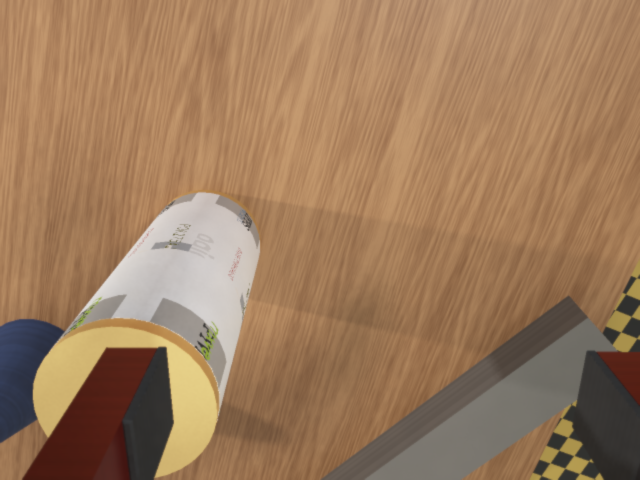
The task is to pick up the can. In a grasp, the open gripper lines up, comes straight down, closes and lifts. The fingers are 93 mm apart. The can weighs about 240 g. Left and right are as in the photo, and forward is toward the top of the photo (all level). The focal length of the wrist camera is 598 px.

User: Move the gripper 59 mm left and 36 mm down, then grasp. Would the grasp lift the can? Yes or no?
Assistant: No
